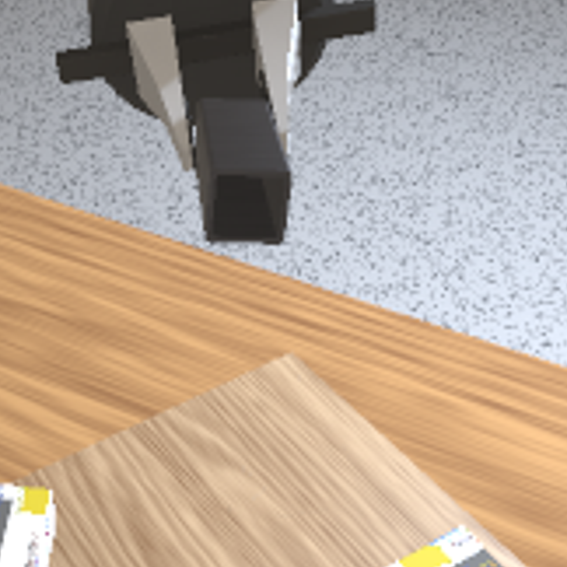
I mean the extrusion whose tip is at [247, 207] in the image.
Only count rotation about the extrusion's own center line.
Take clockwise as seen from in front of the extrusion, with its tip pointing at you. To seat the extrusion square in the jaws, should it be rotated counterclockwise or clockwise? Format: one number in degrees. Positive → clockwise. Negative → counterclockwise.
-11
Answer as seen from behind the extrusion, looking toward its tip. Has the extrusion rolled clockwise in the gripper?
no
